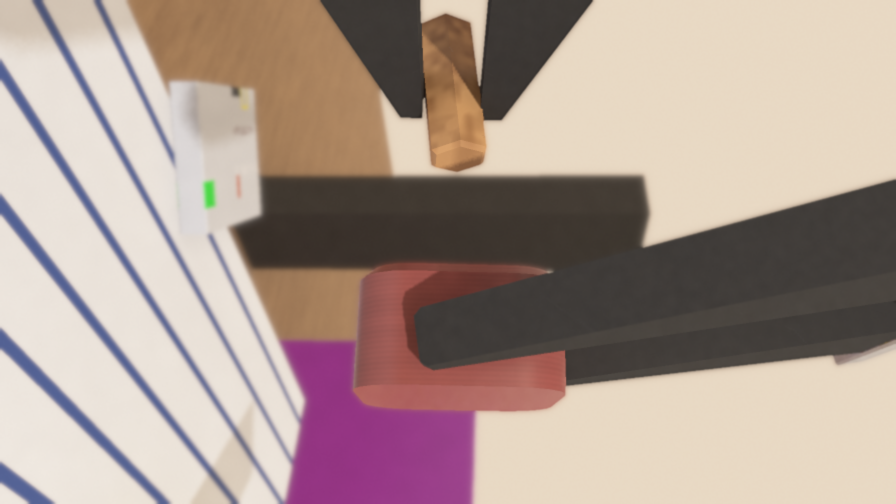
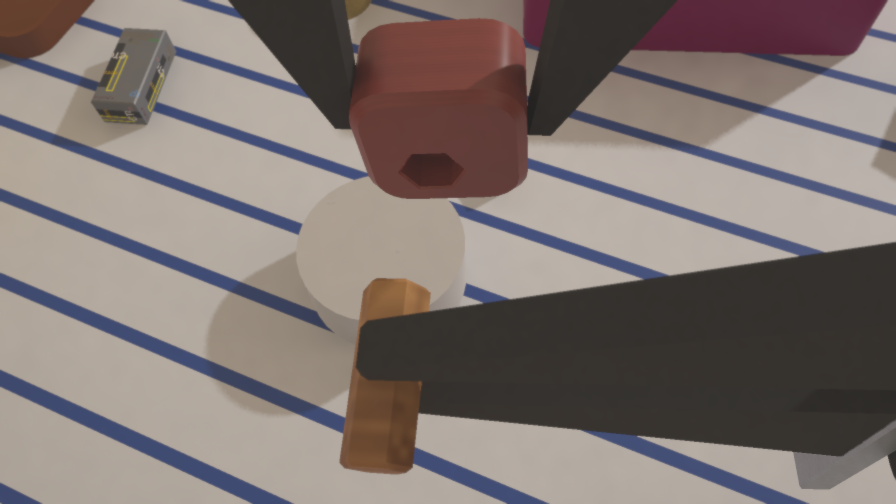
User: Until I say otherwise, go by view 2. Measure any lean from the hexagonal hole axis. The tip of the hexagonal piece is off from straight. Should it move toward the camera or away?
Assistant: away
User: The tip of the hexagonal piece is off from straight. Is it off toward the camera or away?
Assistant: toward
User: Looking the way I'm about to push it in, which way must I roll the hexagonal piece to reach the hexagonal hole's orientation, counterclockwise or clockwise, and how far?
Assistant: Clockwise, 2.7°.
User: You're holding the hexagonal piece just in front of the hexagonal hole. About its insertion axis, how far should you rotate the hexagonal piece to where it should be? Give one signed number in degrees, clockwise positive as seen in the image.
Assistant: +2.7°
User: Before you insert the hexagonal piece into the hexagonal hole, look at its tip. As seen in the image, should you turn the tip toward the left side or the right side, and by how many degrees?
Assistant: The left side, 2.1 degrees
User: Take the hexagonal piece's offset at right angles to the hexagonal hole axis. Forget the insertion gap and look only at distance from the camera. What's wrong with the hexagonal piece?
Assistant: Too close to the camera.
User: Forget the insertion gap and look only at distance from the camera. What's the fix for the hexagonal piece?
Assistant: Move it away from the camera.
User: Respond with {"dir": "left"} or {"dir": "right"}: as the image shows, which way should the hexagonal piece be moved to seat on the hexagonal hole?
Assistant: {"dir": "right"}
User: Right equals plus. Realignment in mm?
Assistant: 4.1 mm
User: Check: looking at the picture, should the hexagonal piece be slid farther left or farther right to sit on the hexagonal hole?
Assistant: Farther right
